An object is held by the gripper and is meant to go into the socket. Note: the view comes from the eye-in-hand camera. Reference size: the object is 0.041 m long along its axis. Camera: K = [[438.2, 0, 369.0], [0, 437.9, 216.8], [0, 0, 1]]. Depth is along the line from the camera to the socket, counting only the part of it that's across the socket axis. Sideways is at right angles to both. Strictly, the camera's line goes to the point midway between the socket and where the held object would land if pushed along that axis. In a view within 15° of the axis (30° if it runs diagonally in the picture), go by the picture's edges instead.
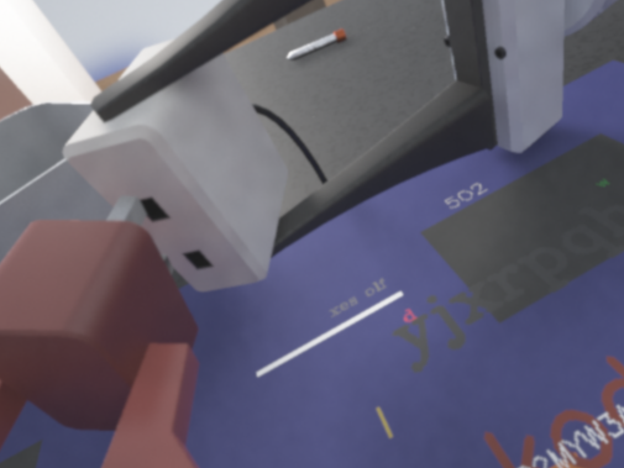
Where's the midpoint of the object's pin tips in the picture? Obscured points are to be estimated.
(150, 234)

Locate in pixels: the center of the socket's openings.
(176, 236)

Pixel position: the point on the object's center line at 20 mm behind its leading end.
(119, 299)

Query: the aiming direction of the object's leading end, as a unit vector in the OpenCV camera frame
[0.01, -0.72, 0.70]

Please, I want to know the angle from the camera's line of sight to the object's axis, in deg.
53.4

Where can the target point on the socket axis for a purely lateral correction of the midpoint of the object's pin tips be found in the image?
(170, 251)

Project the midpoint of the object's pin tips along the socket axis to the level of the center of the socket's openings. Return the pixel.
(157, 219)

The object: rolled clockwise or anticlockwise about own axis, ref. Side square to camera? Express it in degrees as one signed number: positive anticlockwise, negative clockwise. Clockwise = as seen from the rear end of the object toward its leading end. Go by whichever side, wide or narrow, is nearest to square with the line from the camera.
33.3

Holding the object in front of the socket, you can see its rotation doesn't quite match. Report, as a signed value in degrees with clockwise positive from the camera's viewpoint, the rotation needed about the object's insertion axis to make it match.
-17.4 degrees

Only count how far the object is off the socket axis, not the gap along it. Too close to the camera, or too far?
Too close.

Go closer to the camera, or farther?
Farther.

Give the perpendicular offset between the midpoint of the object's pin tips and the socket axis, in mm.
7.5
